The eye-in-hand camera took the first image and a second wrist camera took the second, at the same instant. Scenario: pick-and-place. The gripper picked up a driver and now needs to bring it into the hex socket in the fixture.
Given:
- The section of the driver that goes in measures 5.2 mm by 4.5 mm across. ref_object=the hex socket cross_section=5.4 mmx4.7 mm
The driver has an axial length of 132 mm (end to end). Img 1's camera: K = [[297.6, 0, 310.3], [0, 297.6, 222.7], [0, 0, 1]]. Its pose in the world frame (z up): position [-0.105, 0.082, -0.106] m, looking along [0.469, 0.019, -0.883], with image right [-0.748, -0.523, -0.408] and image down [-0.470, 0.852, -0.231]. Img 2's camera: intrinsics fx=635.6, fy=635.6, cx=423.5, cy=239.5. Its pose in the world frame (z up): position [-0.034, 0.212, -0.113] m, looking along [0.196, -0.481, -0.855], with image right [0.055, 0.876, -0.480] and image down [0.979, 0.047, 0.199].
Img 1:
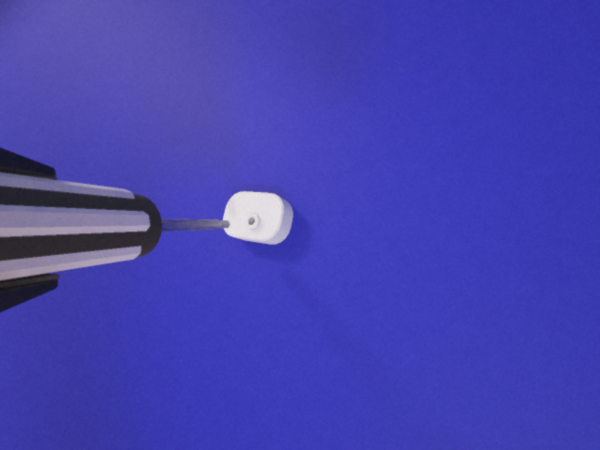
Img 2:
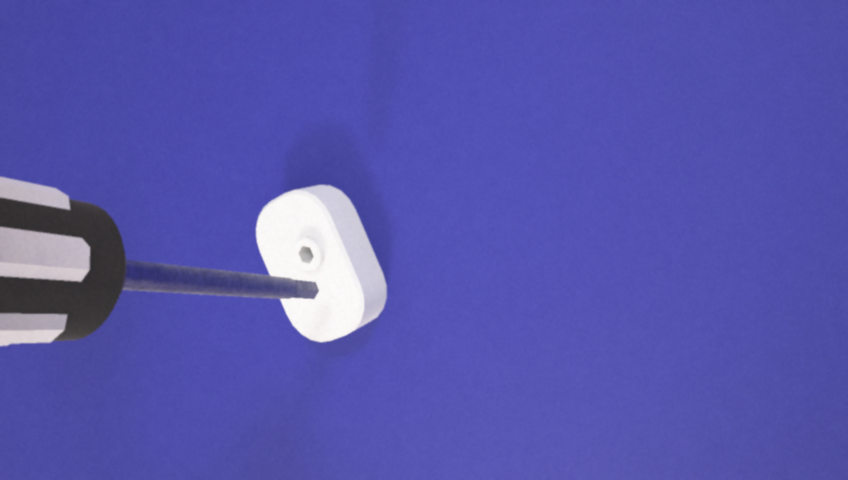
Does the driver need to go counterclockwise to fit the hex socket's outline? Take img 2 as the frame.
No
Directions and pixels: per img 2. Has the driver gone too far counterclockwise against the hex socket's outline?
Yes
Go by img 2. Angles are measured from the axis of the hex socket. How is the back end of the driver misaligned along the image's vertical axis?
Tilted up
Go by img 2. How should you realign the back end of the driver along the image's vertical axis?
Tilt it down
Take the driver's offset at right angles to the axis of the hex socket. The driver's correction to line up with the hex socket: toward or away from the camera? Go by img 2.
Away
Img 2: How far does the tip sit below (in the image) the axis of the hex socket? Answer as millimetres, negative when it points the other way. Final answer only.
9.2
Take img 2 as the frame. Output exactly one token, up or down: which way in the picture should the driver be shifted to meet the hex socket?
up
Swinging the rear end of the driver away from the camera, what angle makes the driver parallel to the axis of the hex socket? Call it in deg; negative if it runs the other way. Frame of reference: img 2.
11
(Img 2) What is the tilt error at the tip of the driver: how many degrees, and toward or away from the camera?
11° away from the camera
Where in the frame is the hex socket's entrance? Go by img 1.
(251, 220)
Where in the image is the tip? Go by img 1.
(226, 224)
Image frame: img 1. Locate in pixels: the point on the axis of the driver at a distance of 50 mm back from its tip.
(167, 225)
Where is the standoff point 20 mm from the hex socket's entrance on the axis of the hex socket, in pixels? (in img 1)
(228, 211)
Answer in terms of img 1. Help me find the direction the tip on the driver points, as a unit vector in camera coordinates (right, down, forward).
[0.19, 0.00, 0.98]
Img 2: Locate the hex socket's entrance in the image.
(306, 254)
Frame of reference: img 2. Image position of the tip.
(311, 290)
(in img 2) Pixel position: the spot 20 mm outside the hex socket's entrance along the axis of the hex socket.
(253, 272)
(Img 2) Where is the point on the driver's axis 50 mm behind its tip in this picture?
(157, 277)
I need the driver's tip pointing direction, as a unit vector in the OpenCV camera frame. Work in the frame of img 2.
[0.39, 0.12, 0.91]
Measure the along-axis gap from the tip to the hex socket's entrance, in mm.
9.1 mm
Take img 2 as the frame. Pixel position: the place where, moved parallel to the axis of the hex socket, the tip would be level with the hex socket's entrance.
(333, 281)
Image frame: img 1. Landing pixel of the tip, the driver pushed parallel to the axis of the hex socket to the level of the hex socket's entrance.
(236, 227)
